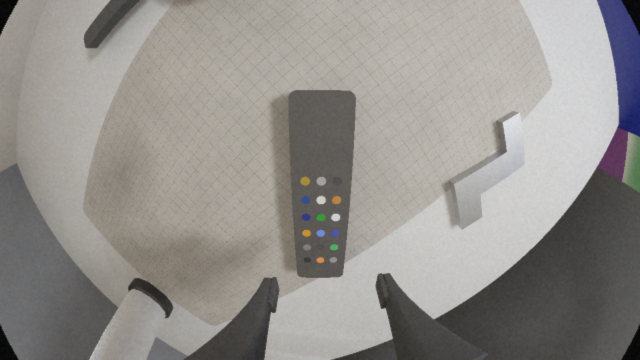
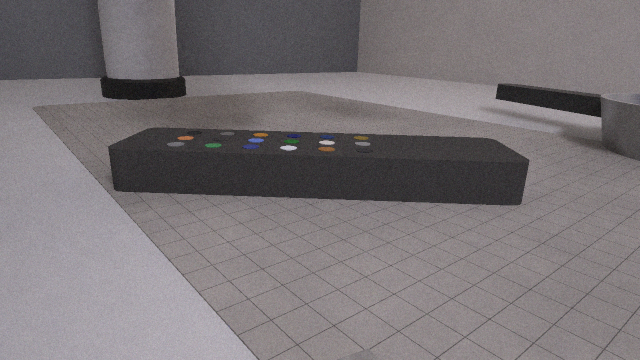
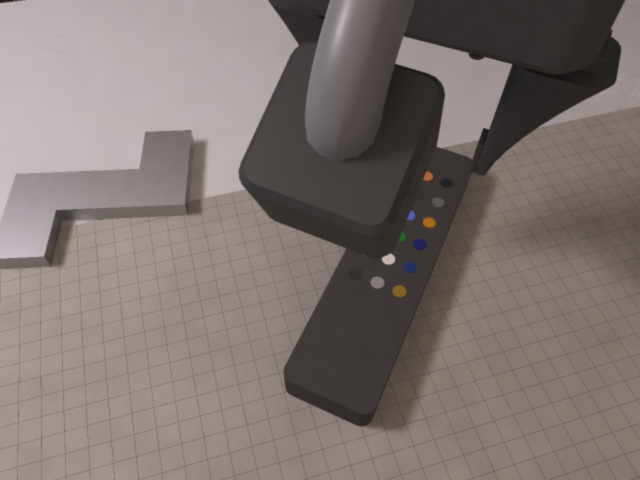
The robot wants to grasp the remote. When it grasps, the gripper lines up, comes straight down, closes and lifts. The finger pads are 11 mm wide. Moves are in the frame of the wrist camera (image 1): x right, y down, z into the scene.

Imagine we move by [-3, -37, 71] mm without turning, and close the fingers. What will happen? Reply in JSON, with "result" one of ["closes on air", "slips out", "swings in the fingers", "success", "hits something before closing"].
{"result": "success"}

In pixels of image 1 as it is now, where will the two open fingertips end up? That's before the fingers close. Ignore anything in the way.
[288, 201] and [352, 199]

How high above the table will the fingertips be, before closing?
11 mm

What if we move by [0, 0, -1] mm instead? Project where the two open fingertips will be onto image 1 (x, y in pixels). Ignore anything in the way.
[278, 283] and [376, 280]

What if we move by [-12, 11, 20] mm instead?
[266, 282] and [349, 281]

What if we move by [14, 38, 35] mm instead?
[309, 307] and [379, 302]
